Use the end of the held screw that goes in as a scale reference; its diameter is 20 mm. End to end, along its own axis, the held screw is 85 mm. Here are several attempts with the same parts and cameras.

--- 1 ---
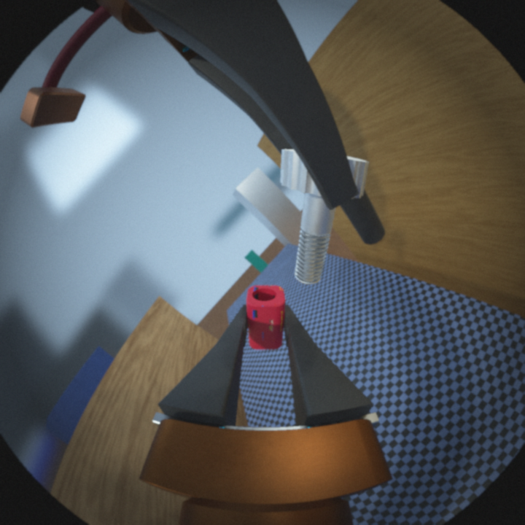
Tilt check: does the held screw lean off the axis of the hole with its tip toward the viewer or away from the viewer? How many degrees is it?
away, 12.6°
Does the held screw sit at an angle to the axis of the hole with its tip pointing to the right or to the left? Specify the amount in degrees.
left, 2.7°
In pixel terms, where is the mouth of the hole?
(264, 294)
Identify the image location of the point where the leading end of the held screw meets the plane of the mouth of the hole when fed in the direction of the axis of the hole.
(304, 302)

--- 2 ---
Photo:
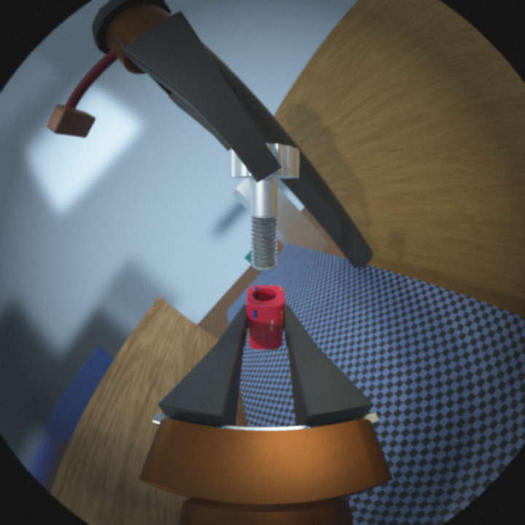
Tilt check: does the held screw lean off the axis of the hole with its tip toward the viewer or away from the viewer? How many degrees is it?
0.0°
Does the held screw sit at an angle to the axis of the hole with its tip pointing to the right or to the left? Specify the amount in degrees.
0.0°
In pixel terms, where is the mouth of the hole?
(264, 294)
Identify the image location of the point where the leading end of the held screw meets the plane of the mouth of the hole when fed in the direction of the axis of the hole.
(264, 294)

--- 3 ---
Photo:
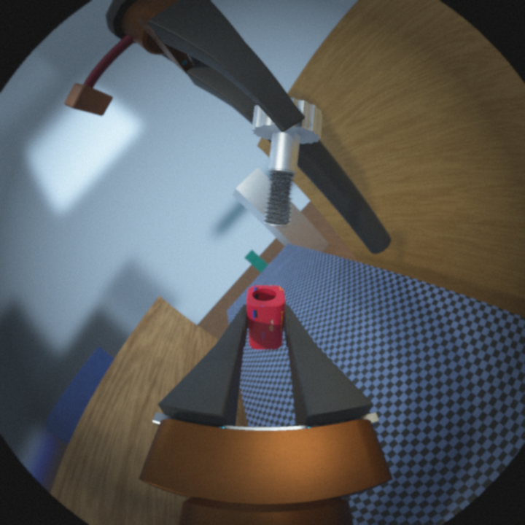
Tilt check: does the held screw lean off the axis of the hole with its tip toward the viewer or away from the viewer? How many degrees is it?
toward, 0.7°
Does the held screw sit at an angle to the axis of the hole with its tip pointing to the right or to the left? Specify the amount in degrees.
left, 5.6°
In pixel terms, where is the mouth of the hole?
(264, 294)
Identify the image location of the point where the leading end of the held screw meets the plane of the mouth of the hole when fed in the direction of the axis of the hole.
(275, 293)
